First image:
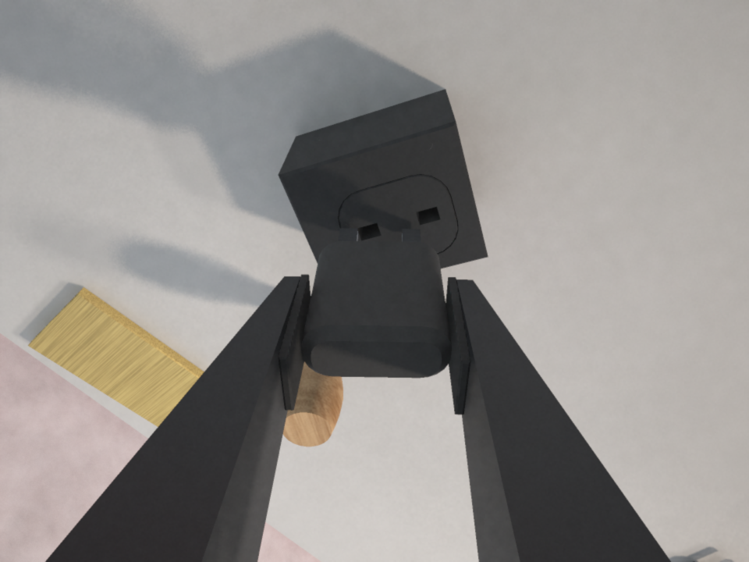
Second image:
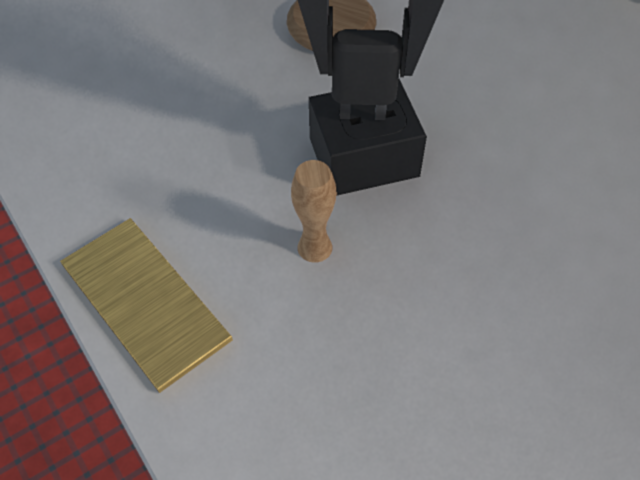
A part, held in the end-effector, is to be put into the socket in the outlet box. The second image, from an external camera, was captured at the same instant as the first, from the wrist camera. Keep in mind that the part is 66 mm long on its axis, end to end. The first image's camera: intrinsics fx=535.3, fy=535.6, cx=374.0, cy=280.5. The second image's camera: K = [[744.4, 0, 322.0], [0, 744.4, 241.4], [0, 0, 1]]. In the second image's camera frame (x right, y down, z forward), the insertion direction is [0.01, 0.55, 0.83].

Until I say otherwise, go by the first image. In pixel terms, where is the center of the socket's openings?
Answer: [398, 224]

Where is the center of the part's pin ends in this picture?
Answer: [379, 232]

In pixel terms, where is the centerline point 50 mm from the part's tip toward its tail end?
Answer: [377, 321]

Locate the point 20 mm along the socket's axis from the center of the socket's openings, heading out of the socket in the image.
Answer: [398, 252]

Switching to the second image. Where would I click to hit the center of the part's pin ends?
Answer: [362, 117]

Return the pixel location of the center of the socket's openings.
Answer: [372, 117]

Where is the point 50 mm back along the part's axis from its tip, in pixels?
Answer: [366, 58]

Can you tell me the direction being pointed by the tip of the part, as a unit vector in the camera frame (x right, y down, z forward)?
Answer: [0.00, 0.54, 0.84]

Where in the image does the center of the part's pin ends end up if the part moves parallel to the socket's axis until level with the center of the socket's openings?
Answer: [362, 120]

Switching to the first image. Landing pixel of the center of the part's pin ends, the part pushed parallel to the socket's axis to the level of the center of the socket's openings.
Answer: [380, 229]

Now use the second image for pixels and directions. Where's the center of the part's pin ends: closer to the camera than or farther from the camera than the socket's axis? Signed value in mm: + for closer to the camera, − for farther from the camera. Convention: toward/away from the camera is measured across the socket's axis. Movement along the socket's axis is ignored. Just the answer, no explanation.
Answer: 2.7

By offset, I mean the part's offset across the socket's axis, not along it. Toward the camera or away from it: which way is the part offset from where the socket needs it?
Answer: Toward

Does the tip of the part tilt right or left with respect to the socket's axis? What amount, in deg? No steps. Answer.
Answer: 0°

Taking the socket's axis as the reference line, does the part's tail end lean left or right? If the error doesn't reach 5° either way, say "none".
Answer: none

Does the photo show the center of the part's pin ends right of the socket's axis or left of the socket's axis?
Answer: left

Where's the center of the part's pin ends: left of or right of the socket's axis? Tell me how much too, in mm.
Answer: left, 6.4 mm

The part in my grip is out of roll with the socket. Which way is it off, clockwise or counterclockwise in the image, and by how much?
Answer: Clockwise, by 18°.

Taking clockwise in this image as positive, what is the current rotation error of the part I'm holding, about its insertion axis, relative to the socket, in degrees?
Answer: +18°

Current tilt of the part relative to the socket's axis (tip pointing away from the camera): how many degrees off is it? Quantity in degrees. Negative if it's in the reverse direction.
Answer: 1

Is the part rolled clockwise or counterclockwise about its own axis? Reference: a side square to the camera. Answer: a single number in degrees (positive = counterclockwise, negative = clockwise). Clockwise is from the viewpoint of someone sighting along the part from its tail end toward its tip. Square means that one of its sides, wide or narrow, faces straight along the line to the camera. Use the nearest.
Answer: 2
